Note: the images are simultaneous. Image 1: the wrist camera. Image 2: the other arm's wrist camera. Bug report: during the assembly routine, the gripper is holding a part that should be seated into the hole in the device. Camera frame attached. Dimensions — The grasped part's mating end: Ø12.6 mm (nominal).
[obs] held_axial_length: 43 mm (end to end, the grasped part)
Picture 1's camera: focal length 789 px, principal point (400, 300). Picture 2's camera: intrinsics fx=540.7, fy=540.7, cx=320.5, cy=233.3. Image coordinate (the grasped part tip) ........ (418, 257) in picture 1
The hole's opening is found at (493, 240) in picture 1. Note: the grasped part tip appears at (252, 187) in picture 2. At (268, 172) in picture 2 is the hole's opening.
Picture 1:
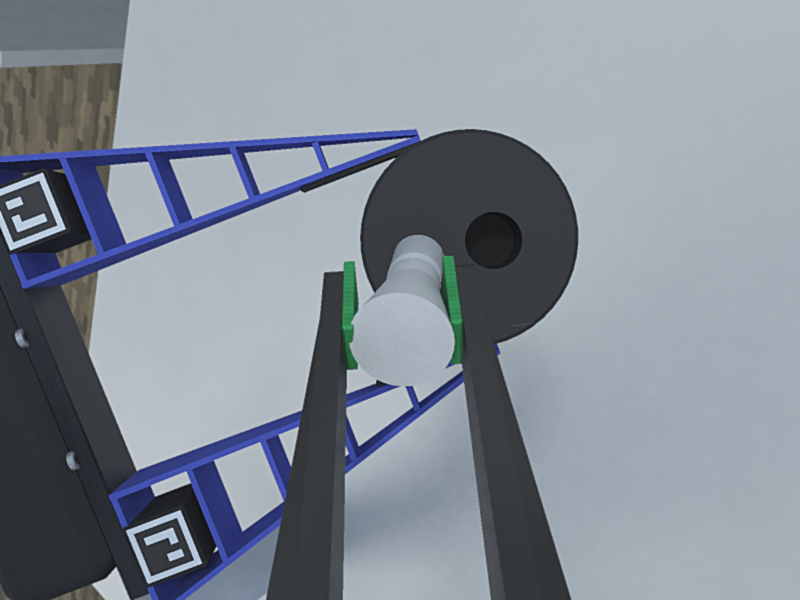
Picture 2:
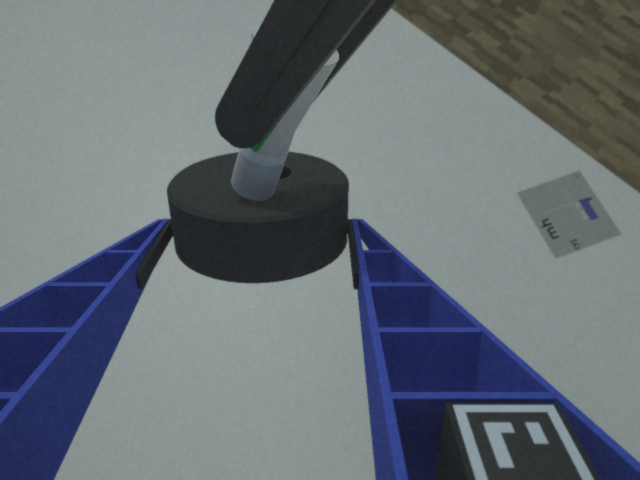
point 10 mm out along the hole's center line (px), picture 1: (497, 240)
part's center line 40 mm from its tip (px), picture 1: (402, 334)
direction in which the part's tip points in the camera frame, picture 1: [0.10, -0.43, 0.90]
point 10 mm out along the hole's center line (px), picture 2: (267, 141)
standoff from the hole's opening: 3.0 mm
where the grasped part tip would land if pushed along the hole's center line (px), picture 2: (253, 196)
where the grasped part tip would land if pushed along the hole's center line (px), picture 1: (418, 257)

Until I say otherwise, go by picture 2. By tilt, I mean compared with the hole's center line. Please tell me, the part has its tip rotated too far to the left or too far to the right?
Too far to the left.

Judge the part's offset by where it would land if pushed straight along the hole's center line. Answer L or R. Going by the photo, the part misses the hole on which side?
L

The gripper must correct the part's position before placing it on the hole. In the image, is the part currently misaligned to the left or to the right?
To the left

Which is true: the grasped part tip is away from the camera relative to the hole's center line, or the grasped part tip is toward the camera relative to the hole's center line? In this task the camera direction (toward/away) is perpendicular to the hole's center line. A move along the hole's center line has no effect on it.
toward

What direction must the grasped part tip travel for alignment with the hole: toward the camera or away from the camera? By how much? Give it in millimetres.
away, 18.5 mm

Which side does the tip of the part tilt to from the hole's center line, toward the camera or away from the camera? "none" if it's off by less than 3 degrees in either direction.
away
